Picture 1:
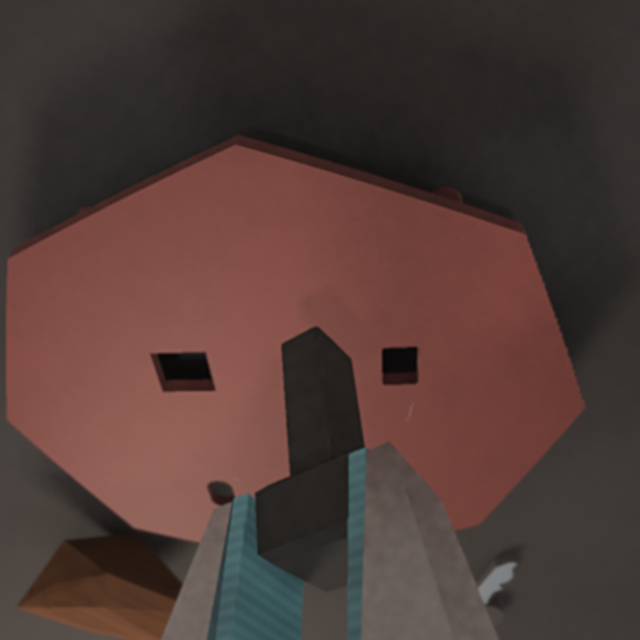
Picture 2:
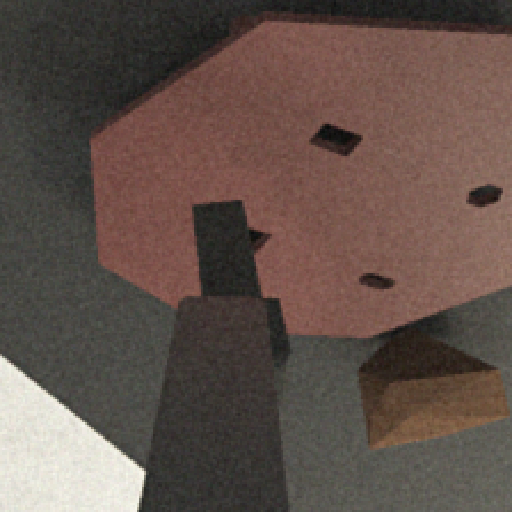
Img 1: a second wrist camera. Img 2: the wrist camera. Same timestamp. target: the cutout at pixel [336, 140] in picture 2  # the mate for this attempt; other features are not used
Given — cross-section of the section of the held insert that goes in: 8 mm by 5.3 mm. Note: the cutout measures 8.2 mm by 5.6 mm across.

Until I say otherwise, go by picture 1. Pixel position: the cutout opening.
[400, 366]
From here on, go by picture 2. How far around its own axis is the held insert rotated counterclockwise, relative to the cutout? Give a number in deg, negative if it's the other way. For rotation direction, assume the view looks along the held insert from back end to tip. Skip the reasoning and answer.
+29
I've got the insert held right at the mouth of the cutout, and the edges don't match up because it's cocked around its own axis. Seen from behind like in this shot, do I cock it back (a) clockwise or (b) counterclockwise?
a
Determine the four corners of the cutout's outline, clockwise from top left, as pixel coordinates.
[325, 122], [365, 137], [346, 157], [307, 142]
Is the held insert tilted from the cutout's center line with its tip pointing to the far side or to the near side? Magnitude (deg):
far side, 3°
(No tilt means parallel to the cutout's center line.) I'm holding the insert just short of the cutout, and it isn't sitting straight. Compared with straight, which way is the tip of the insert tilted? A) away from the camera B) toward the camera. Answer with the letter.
A
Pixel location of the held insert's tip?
[218, 213]
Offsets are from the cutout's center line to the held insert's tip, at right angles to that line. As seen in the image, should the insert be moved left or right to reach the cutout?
Right
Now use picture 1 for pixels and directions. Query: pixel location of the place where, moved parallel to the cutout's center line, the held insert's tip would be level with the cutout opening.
[320, 275]
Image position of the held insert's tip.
[317, 353]
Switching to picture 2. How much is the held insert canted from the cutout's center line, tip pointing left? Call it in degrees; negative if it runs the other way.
+6
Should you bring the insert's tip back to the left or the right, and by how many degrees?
The right, 6°
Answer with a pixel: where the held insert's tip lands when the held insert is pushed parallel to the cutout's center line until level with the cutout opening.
[216, 145]
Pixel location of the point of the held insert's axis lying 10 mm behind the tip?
[226, 268]
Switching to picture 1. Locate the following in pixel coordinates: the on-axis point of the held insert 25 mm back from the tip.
[338, 545]
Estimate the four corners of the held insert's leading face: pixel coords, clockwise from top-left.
[278, 344], [317, 324], [353, 361], [317, 379]
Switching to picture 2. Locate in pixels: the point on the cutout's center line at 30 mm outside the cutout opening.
[375, 304]
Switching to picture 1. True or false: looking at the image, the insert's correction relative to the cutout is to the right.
True
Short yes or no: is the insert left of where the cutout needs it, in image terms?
Yes
